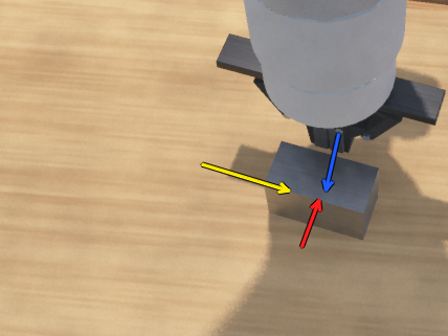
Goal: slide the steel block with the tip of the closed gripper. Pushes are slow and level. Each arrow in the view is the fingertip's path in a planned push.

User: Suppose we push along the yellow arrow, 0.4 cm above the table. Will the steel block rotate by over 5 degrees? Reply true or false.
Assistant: false
